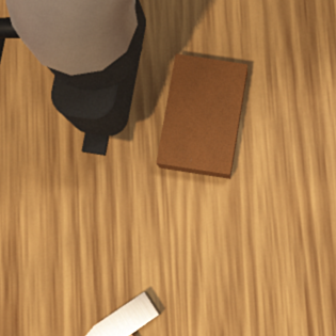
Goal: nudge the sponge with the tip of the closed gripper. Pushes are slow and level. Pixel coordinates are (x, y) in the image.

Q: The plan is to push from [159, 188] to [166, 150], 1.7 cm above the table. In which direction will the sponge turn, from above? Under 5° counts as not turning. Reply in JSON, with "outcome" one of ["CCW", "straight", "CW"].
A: {"outcome": "CW"}
